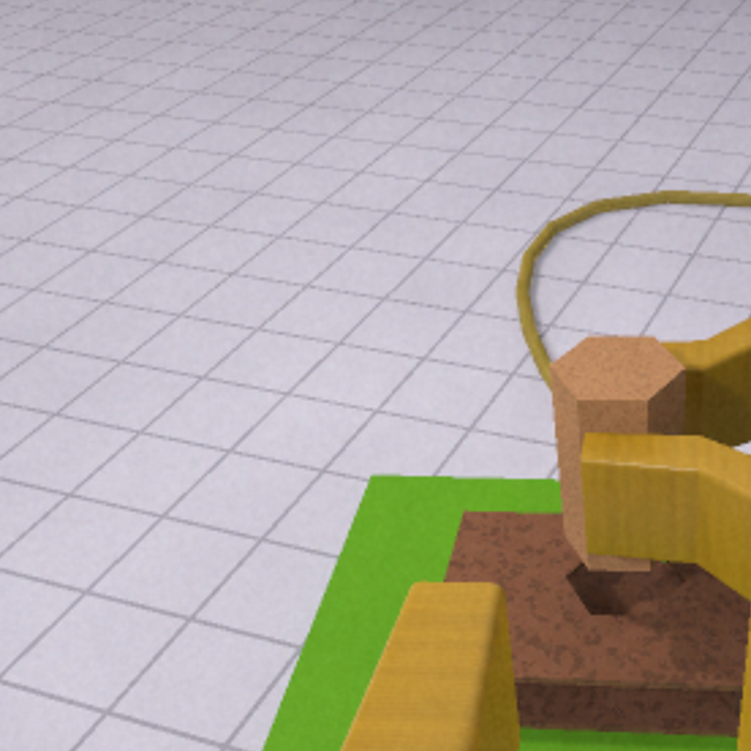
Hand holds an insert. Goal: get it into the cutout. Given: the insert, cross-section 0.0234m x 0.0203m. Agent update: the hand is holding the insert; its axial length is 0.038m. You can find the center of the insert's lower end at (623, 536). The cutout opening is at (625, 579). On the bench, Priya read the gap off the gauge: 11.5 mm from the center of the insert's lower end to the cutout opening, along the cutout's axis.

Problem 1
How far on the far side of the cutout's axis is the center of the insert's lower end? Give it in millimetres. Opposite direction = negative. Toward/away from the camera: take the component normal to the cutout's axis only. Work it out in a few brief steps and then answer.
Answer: Tip at (623, 536), cutout at (625, 579)
Gap along the axis ≈ 11.5 mm
Pushed straight in, it lands at (625, 579)
Its miss has a component of 0.0 px farther from the camera
Scale that way ≈ 3.33 px/mm
Offset = 0.0 / 3.33 = 0.0 mm
Answer: 0.0
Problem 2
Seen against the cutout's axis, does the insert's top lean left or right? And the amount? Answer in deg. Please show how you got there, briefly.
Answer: Tip at (623, 536)
30 mm back along its center line: (618, 407)
If it were straight, that would be at (619, 407)
The difference has a component of 0.4 px left
At about 5.65 px/mm, that's 0.4 / 5.65 = 0.1 mm
Its top leans asin(0.1 / 30) = 0° that way
Answer: 0 degrees
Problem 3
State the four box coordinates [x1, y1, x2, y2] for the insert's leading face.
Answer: [567, 503, 679, 571]
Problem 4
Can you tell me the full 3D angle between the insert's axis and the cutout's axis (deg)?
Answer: 0 degrees
